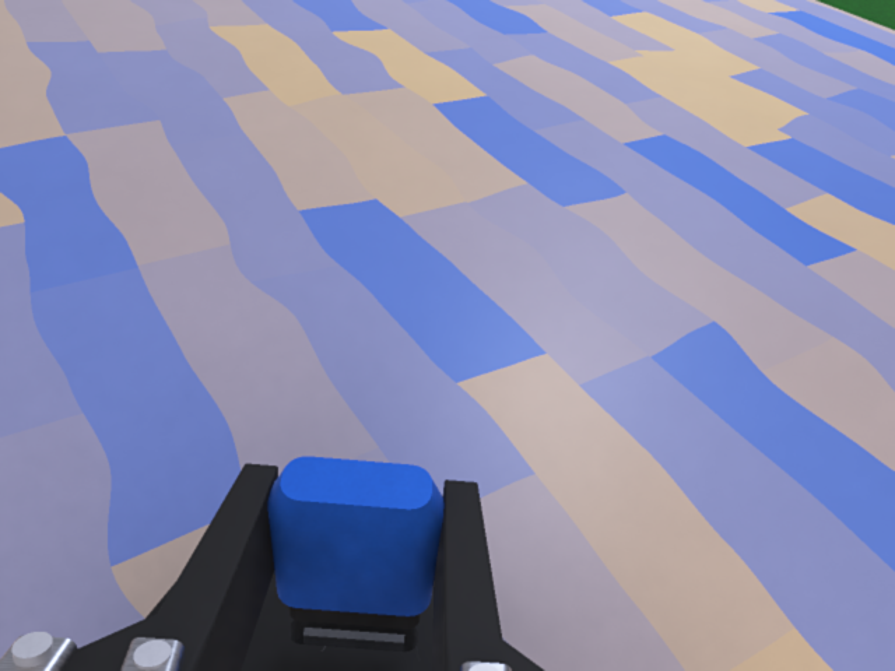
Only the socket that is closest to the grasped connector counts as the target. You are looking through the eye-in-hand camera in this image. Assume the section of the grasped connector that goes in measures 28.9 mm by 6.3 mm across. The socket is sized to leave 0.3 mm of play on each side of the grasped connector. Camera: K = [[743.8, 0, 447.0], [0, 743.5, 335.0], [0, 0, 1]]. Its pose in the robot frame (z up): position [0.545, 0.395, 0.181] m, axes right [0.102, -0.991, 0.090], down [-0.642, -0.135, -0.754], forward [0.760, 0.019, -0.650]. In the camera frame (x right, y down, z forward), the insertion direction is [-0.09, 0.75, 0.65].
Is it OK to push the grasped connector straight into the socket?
Yes. It's lined up and straight, so push it straight in.

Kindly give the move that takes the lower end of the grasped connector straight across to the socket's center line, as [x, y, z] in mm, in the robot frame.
[0.0, 0.1, 0.0]

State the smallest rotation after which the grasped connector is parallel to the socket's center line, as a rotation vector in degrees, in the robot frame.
[0, 0, 0]

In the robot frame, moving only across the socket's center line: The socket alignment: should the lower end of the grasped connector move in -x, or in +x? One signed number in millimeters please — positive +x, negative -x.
0.0

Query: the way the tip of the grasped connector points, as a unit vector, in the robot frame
[0.00, 0.00, -1.00]

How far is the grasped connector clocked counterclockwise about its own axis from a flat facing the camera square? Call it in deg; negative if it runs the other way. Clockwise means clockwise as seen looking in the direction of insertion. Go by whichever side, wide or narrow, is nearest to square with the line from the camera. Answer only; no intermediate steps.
-6

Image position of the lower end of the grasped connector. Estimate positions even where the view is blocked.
(354, 612)

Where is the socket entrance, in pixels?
(354, 633)

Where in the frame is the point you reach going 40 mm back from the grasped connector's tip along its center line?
(356, 502)

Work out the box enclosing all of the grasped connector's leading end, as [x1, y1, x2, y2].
[286, 594, 420, 630]

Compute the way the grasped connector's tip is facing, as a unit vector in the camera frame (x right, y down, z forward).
[-0.09, 0.75, 0.65]

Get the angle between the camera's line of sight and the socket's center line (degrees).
27°

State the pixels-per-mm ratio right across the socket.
4.4

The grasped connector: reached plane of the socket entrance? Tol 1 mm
no

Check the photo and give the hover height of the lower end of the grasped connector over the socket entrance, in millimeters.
9.5 mm

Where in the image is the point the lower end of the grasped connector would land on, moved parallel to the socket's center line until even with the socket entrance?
(354, 633)
